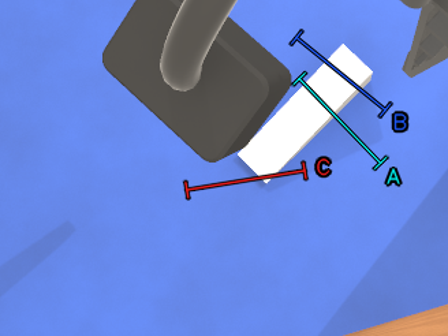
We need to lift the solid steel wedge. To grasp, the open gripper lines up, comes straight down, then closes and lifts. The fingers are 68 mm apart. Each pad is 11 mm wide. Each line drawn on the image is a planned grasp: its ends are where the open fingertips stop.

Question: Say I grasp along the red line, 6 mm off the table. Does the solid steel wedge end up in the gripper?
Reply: No
